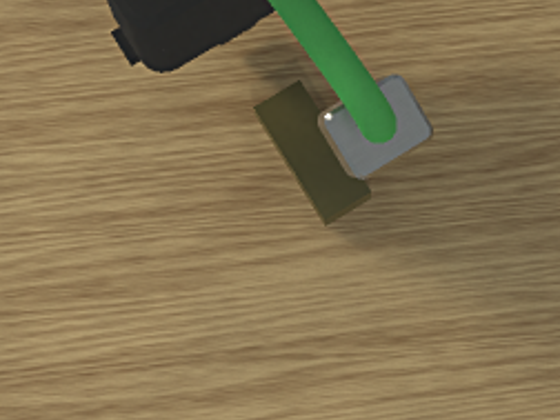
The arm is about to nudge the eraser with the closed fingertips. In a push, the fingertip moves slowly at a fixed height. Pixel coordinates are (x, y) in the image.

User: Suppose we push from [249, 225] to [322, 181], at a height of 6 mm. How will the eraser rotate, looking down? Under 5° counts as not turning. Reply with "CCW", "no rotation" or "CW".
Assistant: CCW
